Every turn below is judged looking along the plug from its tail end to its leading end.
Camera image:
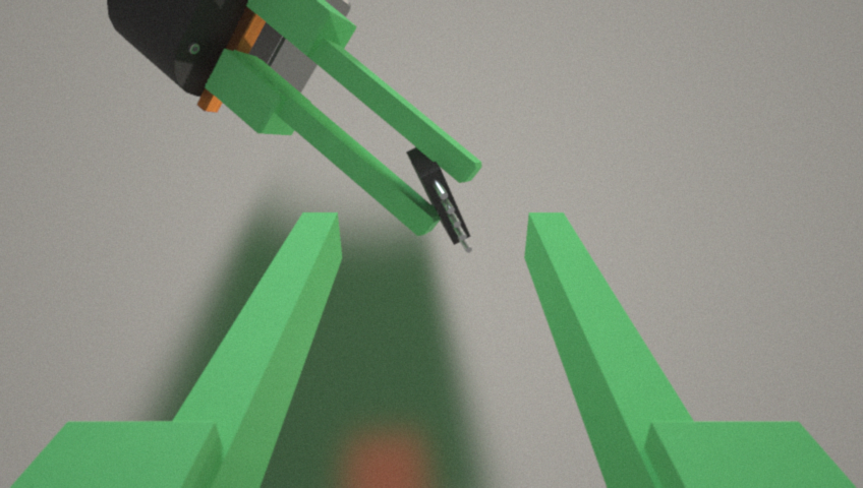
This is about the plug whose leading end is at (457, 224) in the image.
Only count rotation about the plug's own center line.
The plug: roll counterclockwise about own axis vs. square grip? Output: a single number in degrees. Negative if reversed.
30

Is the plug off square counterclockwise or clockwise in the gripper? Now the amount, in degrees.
Counterclockwise, 30 deg
